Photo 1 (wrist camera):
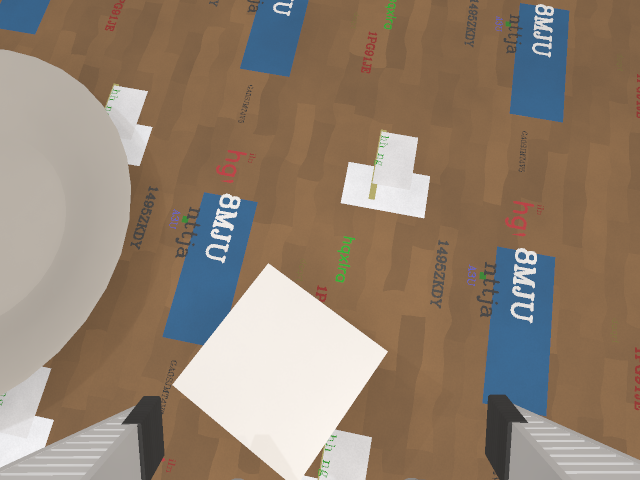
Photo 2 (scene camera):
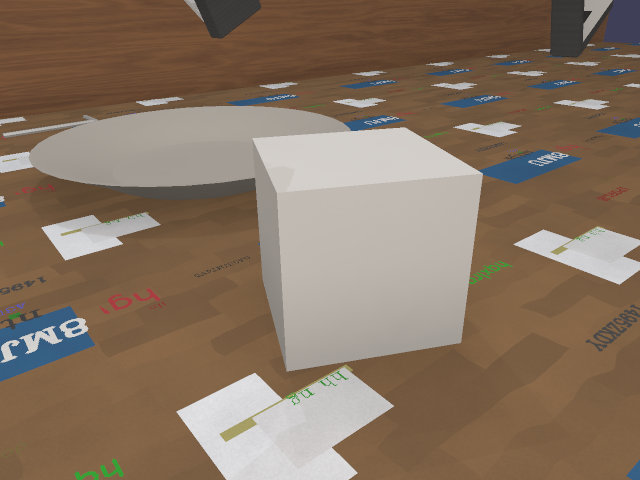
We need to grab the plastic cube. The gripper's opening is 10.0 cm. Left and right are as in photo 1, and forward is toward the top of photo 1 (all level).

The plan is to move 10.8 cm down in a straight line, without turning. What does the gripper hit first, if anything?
The plastic cube
